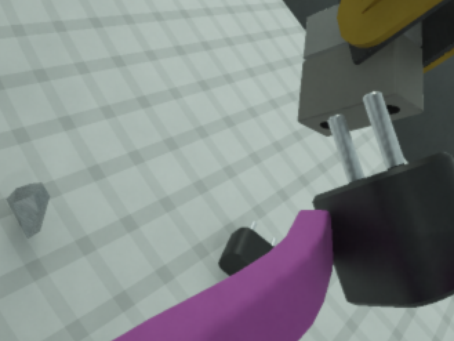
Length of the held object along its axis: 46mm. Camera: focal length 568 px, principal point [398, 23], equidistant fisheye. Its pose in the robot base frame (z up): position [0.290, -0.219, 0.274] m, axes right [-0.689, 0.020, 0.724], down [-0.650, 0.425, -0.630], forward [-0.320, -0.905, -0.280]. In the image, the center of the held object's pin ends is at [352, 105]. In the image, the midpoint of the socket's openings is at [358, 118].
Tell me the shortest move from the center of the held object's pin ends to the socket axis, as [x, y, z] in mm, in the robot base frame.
[-8.8, -7.1, -7.4]
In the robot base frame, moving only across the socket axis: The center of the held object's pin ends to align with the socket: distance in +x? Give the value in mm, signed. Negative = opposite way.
-8.8
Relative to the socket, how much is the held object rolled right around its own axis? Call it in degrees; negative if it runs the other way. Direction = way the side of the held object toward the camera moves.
-27
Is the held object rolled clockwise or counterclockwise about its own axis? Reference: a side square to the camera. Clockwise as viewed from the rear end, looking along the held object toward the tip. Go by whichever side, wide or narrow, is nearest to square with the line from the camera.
Clockwise
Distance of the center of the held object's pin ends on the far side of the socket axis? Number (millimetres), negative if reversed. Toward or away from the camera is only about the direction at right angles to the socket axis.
-13.4
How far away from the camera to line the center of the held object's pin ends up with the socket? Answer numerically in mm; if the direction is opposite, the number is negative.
13.4
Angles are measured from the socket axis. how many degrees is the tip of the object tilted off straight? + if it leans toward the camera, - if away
+16°
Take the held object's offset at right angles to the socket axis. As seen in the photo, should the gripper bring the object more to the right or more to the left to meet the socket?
It should bring it more to the right.
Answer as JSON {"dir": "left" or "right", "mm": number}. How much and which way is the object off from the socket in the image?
{"dir": "left", "mm": 1.6}
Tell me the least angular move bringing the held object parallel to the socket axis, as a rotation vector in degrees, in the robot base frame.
[0, -10, -23]
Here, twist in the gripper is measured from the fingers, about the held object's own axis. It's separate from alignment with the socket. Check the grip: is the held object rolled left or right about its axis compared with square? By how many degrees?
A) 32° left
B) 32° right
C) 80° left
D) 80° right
B
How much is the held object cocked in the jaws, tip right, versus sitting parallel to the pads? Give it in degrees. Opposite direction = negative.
-19
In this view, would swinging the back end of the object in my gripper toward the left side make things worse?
No
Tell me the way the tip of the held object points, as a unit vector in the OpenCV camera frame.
[-0.32, -0.91, 0.25]
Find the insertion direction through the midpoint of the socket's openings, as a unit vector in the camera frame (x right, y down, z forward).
[0.00, -0.84, 0.54]
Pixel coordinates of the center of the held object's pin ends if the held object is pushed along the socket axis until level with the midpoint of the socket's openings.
[352, 95]
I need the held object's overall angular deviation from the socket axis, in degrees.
26
